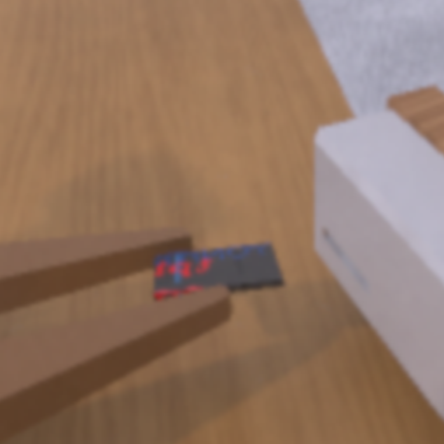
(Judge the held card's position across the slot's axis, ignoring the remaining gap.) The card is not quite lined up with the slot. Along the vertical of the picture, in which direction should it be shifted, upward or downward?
Downward
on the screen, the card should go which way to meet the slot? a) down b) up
a
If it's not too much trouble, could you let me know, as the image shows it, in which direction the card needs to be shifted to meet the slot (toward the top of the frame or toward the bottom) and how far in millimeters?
Toward the bottom of the frame, 4 mm
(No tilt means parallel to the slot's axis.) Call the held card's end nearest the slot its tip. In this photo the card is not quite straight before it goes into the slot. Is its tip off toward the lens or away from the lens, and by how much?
Toward the lens, 11°
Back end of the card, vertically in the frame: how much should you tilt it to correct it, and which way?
11°, down
